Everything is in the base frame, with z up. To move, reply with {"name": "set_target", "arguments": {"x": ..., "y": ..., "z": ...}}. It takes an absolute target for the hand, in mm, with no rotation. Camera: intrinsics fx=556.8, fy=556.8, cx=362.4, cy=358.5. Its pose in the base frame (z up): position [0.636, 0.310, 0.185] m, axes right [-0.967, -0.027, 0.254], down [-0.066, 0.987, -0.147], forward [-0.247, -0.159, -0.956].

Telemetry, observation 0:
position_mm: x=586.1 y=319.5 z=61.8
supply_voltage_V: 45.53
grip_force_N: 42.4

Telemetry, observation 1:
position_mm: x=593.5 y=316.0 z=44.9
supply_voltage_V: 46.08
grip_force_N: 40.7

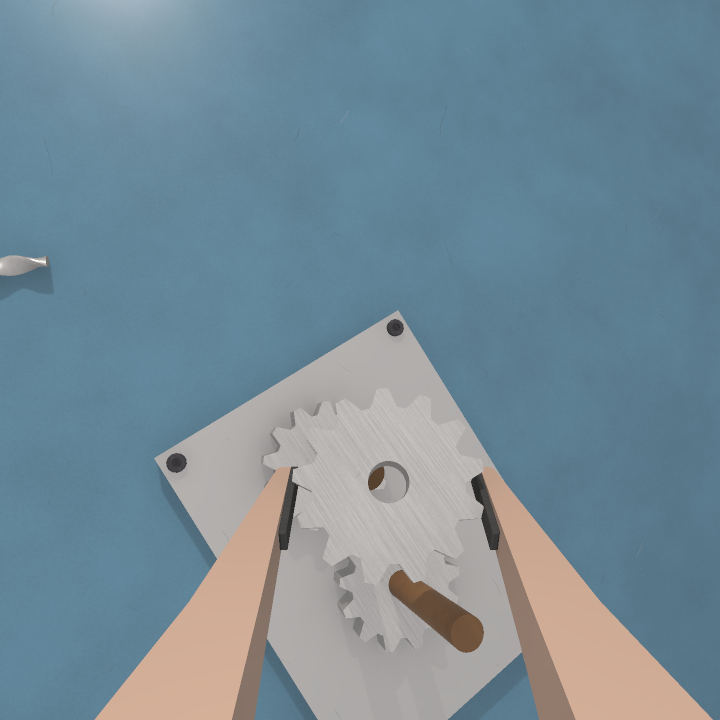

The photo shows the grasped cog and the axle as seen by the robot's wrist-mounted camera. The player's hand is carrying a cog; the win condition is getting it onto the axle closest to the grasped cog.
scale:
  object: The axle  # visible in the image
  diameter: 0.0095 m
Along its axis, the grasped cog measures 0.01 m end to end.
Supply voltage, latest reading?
46.08 V
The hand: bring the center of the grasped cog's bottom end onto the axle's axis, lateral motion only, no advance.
{"name": "set_target", "arguments": {"x": 596.9, "y": 313.1, "z": 44.9}}
